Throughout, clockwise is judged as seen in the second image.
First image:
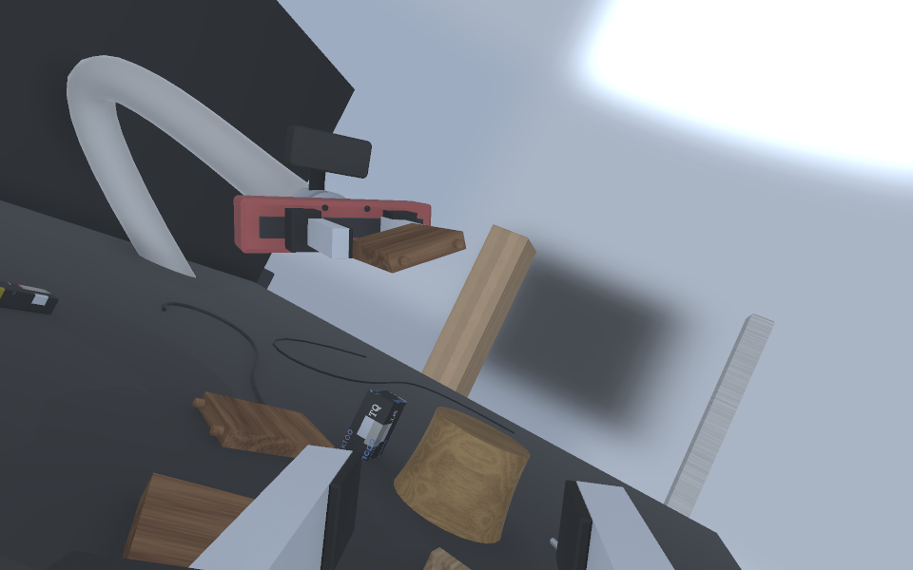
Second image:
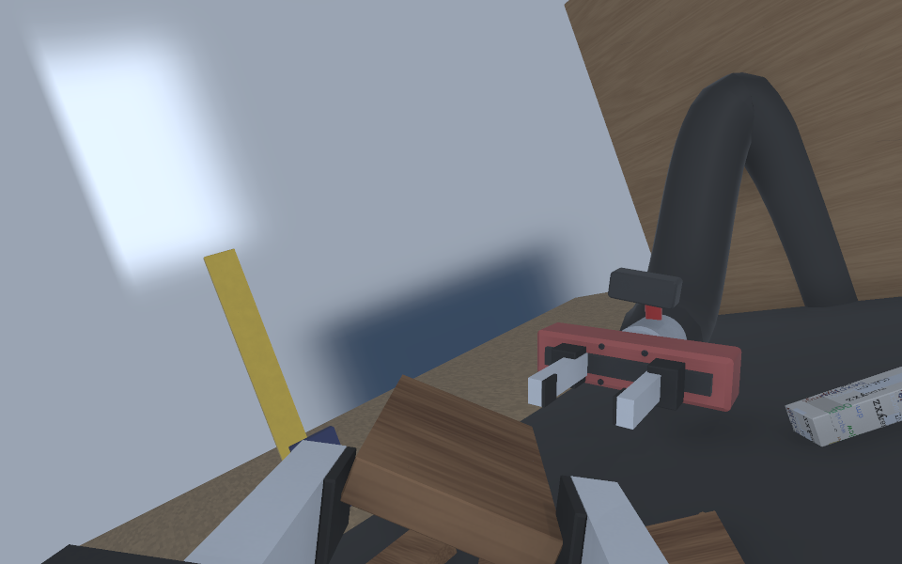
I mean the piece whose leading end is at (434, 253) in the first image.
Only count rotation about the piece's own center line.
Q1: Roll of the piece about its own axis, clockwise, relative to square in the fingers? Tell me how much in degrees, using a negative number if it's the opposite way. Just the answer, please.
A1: +15
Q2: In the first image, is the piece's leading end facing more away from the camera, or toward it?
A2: toward
